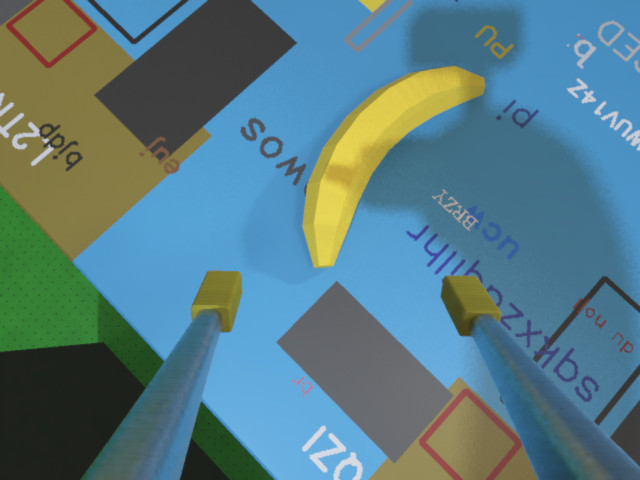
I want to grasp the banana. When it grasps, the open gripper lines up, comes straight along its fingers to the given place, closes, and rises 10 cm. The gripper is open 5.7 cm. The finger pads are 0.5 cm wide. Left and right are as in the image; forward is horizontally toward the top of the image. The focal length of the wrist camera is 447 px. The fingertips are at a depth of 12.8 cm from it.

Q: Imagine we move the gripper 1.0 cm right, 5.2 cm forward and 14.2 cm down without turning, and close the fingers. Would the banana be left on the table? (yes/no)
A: no
